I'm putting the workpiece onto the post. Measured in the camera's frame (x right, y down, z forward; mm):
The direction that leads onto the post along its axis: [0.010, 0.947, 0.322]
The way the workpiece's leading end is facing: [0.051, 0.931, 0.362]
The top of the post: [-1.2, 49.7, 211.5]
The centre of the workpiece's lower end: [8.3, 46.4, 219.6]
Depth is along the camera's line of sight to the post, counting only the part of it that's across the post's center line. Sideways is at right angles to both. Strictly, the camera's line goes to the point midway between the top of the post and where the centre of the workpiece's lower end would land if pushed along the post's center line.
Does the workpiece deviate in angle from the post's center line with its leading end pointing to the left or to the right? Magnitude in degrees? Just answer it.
2 deg right

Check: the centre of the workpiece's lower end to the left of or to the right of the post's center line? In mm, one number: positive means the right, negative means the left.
9.3

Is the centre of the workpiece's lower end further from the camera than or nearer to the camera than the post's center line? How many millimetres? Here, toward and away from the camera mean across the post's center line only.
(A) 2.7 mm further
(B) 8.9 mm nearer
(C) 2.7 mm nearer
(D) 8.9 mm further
D

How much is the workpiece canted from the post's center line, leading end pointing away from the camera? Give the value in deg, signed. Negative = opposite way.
3
